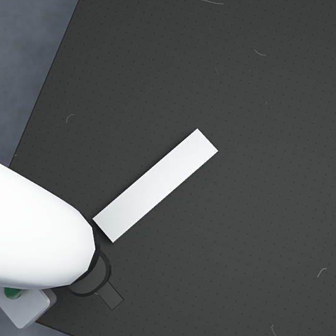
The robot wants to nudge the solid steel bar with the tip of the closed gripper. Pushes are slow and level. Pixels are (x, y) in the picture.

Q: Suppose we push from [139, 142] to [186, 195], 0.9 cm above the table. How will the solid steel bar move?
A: It slides, and turns clockwise by about 40° (seen from above).
